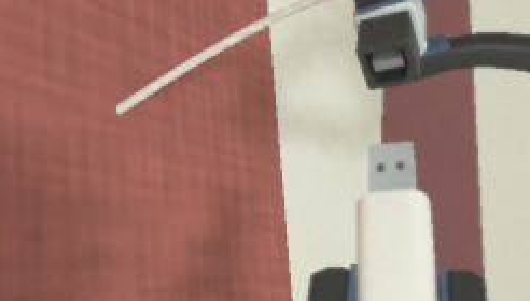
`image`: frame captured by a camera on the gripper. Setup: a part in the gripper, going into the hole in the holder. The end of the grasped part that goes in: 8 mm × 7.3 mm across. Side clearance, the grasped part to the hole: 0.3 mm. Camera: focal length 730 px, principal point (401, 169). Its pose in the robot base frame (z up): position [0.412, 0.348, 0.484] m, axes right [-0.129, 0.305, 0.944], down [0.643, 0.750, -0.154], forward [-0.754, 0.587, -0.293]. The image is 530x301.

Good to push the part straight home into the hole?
Not yet. Tilt the part's back end 3° to the left and 11° toward the viewer, pivoting on its tip. Roll it 8° anticlockwise, as seen from its back end. Shift the part 2 mm to the left and 1 mm toward the viewer. Then slide it straight in.
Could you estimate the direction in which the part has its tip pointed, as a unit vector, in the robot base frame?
[-0.97, -0.23, -0.10]
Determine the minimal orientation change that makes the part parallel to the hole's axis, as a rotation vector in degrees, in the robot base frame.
[1, -1, -11]
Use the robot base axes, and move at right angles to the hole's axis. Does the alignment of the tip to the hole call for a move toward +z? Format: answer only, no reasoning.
No
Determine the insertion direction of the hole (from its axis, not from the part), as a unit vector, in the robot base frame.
[-0.99, -0.03, -0.11]
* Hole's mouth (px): (388, 66)
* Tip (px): (392, 155)
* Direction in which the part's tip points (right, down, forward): [-0.03, -0.78, 0.63]
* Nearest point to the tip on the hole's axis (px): (383, 151)
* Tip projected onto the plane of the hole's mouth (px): (395, 69)
